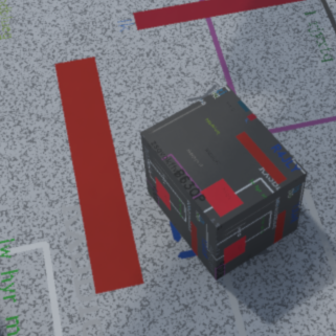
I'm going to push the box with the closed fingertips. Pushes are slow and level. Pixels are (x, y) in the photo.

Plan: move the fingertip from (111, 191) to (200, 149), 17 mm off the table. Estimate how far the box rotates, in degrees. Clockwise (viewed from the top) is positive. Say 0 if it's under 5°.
41
